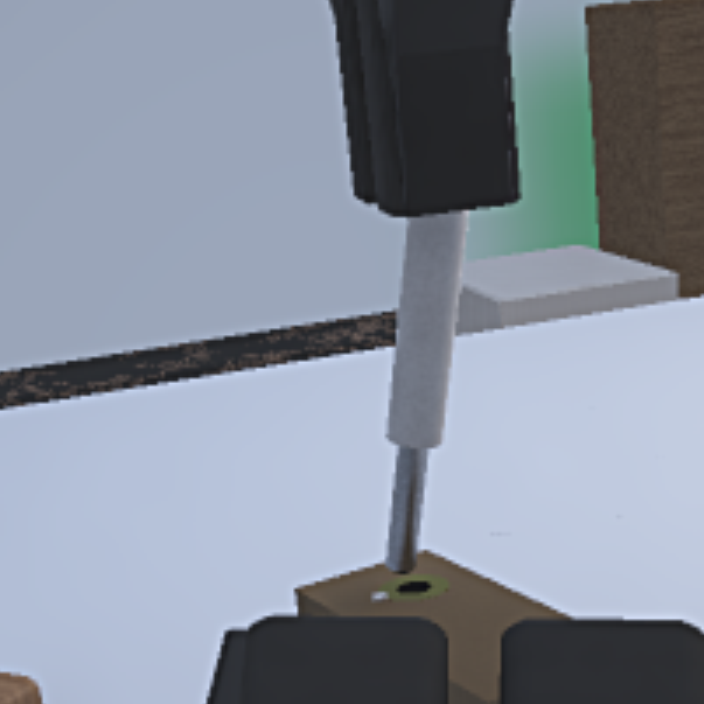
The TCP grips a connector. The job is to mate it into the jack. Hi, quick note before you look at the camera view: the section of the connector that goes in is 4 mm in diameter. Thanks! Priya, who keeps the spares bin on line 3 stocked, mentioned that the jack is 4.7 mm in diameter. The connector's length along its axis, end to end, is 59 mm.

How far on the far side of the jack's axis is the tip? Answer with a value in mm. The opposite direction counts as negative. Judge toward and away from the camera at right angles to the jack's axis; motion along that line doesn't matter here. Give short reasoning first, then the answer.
Tip at (400, 569), jack at (414, 587)
Gap along the axis ≈ 2.7 mm
Pushed straight in, it lands at (402, 588)
Its miss has a component of 0.3 px further from the camera
Scale that way ≈ 2.74 px/mm
Offset = 0.3 / 2.74 = 0.1 mm
=> 0.1
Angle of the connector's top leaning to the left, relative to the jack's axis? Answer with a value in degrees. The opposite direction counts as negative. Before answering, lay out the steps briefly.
Tip at (400, 569)
30 mm back along its center line: (424, 347)
If it were straight, that would be at (375, 344)
The difference has a component of 47.5 px to the right
At about 8.06 px/mm, that's 47.5 / 8.06 = 5.9 mm
Its top leans asin(5.9 / 30) = 11° that way, so its tip points to the left
=> -11
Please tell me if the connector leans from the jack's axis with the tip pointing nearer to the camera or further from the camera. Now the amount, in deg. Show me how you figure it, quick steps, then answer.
If it were straight, the connector would be seen about 70° from end-on
It's seen about 67° from end-on
Its top leans 70 - 67 = 3° nearer to the camera, so its tip points further from the camera
=> further, 3°
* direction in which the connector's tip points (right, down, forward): [-0.10, 0.93, 0.35]
